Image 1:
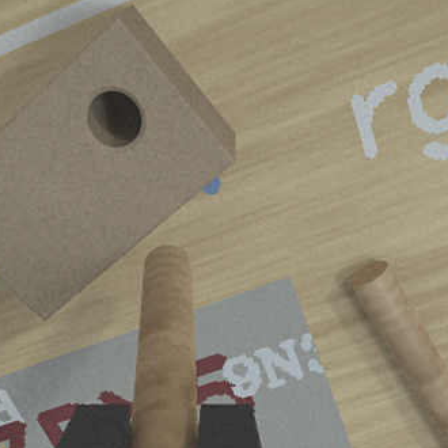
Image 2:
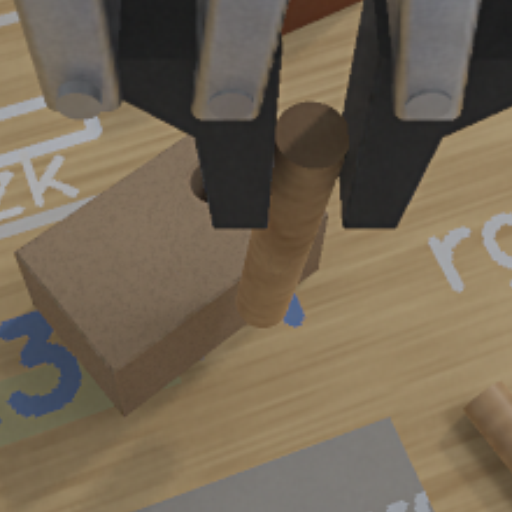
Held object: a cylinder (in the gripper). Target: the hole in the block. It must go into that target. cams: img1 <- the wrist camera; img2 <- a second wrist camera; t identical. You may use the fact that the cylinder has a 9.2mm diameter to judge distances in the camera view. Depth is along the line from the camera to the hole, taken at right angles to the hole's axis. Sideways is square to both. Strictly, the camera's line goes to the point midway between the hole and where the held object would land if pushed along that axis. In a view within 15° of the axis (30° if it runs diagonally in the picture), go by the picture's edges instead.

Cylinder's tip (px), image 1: [168, 267]
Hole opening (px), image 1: [113, 120]
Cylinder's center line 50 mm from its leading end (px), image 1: [164, 436]
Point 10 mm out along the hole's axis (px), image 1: [105, 133]
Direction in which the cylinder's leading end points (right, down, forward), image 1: [-0.07, -0.60, 0.80]
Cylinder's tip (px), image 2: [262, 303]
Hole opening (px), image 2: [215, 179]
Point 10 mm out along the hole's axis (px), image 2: [214, 150]
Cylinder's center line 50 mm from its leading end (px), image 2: [299, 177]
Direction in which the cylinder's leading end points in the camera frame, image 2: [-0.06, 0.39, 0.92]
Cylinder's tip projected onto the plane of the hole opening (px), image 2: [261, 307]
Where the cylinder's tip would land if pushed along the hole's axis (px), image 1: [169, 263]
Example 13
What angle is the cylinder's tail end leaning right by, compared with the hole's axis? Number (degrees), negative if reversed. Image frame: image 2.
4
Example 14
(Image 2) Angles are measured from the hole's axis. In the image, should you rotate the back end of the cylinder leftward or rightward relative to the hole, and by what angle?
Leftward, 4°
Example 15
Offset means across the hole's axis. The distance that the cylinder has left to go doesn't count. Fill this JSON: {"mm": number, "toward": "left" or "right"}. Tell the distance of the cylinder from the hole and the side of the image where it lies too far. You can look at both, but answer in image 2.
{"mm": 9.3, "toward": "right"}
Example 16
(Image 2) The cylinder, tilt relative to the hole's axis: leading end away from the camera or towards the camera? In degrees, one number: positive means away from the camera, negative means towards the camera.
5
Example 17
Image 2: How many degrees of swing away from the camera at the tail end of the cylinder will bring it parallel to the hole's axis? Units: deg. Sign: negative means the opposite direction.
5
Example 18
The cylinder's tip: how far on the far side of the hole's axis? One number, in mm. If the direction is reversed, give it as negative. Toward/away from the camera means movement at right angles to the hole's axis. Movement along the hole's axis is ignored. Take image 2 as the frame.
-26.0
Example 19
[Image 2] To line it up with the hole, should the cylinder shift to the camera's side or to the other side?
the other side
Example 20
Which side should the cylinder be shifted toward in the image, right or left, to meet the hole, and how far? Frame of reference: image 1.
Left, 17.9 mm
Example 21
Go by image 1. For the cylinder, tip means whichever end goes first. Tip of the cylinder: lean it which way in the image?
Right
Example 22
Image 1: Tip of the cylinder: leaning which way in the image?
Left
